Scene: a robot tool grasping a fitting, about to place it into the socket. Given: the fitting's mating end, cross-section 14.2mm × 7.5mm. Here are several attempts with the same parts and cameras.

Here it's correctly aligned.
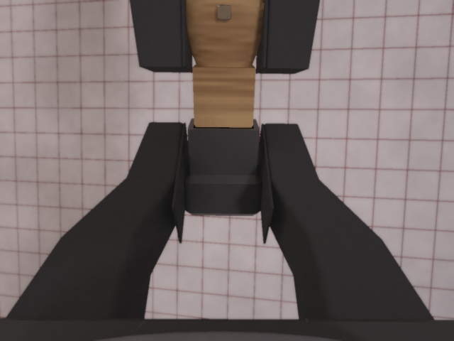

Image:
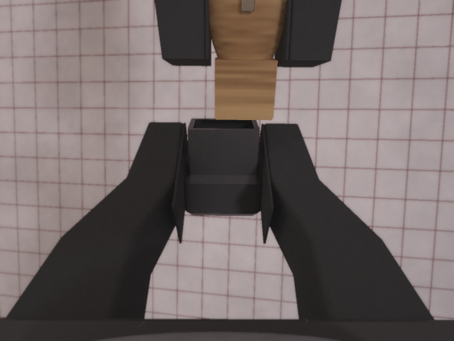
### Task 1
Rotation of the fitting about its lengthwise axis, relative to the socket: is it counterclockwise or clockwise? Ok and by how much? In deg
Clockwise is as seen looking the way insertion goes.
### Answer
0 deg

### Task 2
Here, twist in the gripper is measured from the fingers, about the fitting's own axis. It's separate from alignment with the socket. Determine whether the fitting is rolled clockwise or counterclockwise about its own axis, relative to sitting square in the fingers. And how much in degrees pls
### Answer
0 deg

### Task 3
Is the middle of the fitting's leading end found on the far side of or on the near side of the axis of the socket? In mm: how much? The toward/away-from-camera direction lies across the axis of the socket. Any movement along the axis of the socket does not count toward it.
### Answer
1.0 mm to the far side

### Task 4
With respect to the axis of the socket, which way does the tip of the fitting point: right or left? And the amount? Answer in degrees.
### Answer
0 deg

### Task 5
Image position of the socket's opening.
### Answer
(223, 123)

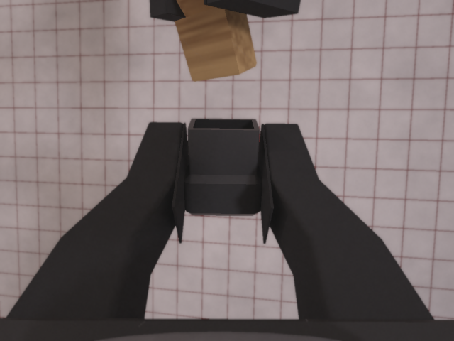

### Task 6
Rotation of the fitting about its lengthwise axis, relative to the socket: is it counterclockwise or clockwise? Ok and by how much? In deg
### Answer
36 deg clockwise

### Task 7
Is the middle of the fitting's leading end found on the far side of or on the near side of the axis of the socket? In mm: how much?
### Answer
0.2 mm to the near side

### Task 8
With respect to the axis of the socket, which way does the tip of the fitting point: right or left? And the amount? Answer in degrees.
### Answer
15 deg right

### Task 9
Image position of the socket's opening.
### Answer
(223, 123)

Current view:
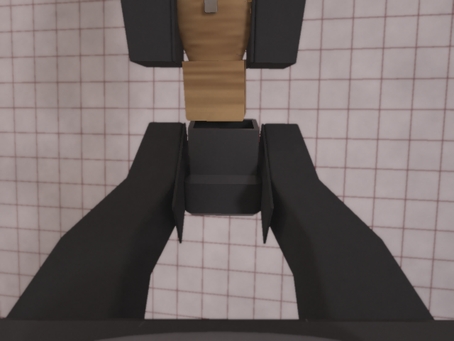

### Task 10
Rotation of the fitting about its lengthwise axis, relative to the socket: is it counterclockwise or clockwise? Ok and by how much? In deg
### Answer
8 deg clockwise

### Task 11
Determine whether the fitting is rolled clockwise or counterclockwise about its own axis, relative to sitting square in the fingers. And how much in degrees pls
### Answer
8 deg clockwise

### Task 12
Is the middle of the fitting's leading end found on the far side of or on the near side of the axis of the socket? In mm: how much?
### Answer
0.7 mm to the far side

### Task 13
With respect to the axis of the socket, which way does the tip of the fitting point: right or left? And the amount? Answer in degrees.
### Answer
2 deg right

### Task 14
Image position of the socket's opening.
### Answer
(223, 123)

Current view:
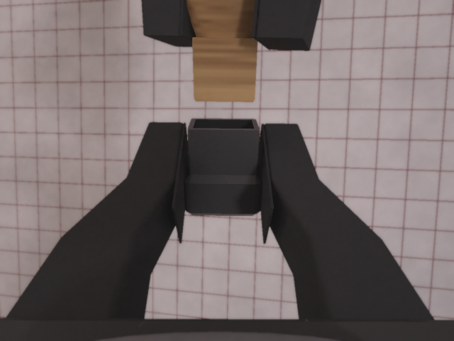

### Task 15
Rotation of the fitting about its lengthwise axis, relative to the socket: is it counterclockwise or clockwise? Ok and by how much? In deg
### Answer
0 deg

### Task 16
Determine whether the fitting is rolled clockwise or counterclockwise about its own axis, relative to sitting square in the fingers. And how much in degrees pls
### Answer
20 deg counterclockwise

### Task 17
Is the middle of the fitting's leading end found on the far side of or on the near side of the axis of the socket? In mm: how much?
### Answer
0.0 mm

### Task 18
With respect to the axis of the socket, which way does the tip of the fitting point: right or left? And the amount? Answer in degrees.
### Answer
0 deg

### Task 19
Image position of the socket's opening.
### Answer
(223, 123)

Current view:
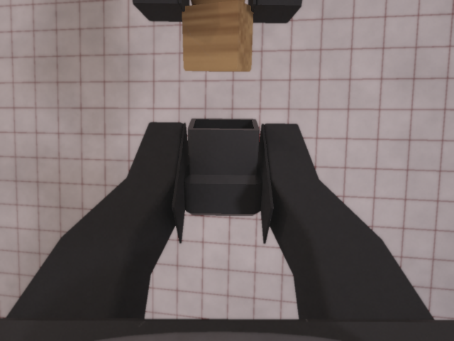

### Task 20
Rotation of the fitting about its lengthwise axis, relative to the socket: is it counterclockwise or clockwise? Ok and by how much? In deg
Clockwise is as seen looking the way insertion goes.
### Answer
29 deg clockwise

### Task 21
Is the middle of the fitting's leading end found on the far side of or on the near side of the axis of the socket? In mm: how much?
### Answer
0.0 mm

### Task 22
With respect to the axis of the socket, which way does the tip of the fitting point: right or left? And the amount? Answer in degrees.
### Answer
0 deg

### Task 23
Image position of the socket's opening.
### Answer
(223, 123)

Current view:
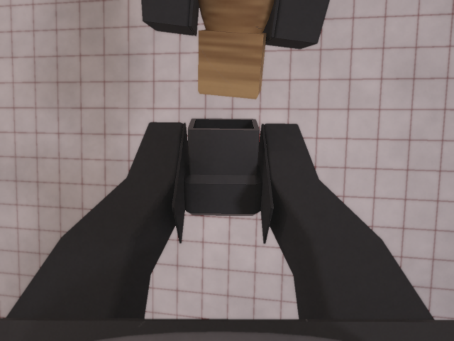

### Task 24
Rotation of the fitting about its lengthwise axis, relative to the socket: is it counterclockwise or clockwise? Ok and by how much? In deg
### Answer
12 deg clockwise

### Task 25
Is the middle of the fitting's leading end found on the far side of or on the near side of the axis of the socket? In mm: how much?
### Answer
0.2 mm to the far side

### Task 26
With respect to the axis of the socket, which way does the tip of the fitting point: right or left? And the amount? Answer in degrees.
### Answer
2 deg left

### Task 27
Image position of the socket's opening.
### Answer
(223, 123)

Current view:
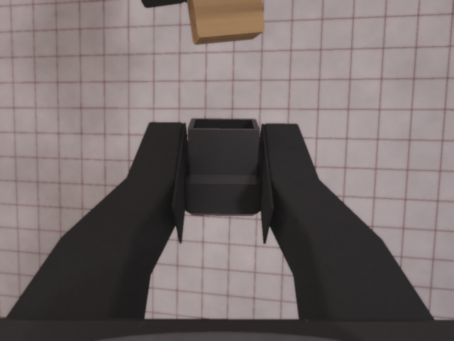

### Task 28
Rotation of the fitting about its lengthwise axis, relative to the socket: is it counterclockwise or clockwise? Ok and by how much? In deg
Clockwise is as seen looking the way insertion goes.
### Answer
14 deg counterclockwise

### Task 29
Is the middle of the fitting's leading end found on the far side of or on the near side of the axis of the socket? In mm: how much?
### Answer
3.8 mm to the near side

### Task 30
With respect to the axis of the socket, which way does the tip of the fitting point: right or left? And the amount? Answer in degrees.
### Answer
8 deg right

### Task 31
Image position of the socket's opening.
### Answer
(223, 123)
